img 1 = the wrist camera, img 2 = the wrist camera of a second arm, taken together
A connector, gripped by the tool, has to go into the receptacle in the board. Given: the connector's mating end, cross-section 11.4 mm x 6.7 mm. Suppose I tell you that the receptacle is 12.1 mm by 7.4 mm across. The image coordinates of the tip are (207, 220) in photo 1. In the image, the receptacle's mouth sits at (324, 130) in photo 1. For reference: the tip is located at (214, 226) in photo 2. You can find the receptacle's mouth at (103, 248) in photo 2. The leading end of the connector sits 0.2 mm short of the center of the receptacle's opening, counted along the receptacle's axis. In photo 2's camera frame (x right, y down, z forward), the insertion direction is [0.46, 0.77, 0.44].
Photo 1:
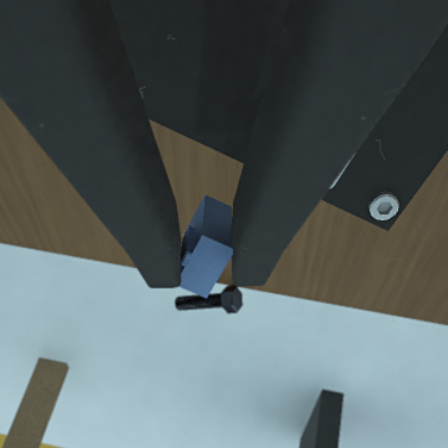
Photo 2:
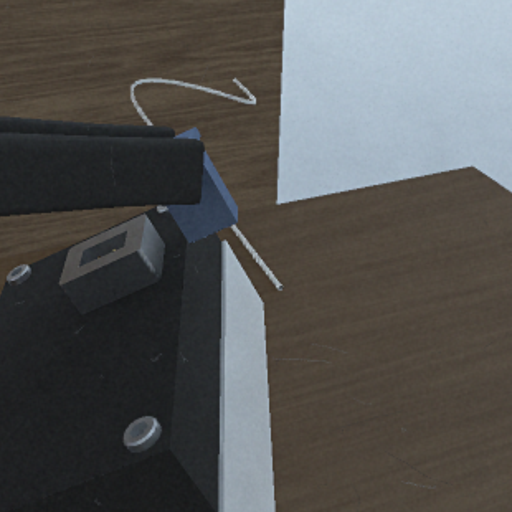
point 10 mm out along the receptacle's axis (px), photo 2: (80, 215)
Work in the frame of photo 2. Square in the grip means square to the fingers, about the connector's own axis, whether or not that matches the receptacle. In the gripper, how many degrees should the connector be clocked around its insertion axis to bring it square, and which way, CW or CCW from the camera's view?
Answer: 27° CCW
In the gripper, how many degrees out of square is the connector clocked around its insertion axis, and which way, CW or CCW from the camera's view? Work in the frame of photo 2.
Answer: 27° CW
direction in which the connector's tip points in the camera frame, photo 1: [0.02, -0.55, 0.83]
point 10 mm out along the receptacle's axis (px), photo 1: (332, 147)
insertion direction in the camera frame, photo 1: [0.02, -0.55, 0.83]
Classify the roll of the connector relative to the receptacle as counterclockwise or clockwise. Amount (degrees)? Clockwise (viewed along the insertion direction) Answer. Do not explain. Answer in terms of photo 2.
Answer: 1° clockwise
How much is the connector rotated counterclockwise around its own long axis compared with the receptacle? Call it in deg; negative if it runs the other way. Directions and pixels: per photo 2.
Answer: -1
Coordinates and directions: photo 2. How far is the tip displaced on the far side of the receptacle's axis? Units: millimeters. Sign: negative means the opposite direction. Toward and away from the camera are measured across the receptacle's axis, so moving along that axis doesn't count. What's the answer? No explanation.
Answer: -22.2
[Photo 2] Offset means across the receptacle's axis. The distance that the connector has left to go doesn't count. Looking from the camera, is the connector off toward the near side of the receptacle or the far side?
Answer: Near side
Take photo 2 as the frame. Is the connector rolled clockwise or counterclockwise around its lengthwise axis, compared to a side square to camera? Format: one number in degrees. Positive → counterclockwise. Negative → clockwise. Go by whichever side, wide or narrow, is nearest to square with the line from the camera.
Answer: -16
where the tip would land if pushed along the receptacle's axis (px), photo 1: (207, 220)
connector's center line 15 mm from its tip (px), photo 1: (205, 253)
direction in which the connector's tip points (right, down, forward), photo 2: [0.46, 0.77, 0.44]
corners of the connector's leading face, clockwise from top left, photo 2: (191, 228), (238, 207), (238, 223), (189, 244)
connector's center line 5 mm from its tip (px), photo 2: (203, 207)
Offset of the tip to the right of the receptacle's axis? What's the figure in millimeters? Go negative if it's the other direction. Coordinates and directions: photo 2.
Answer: +23.5
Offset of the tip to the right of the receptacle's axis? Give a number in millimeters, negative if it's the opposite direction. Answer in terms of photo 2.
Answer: +23.5
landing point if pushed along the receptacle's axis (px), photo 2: (214, 226)
